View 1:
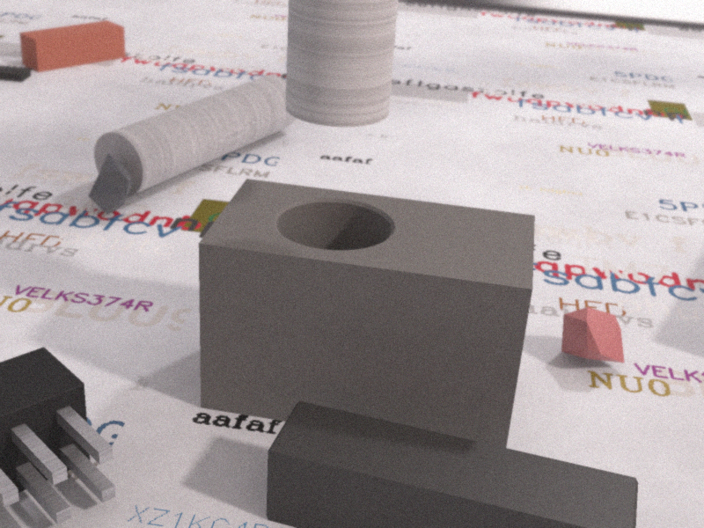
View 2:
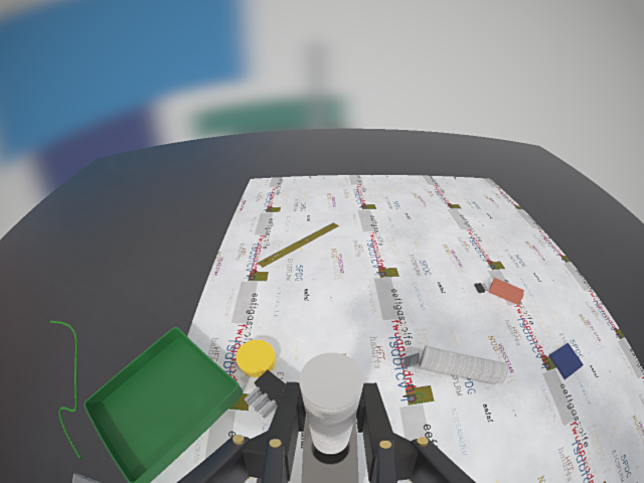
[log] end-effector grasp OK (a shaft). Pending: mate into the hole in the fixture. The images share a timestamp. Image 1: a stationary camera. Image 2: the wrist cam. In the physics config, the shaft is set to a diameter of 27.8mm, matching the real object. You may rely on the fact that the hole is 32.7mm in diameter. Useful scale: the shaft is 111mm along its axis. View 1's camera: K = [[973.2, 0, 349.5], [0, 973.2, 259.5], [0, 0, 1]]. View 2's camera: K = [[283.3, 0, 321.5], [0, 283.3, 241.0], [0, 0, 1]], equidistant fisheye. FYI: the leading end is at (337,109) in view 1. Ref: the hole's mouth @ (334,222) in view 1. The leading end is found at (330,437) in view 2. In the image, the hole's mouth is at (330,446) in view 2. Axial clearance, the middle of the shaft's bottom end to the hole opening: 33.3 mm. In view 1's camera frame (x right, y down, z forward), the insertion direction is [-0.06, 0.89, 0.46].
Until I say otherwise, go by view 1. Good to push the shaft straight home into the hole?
Yes. It's lined up and straight, so push it straight in.
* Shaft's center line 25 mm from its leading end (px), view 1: (342,15)
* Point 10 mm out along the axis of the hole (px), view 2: (330,444)
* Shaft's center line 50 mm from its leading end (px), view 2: (331,419)
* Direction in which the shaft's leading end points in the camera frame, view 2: [0.02, 0.80, 0.60]
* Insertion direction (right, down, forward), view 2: [0.02, 0.80, 0.60]
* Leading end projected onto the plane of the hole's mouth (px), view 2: (330,445)
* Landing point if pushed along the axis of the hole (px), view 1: (331,222)
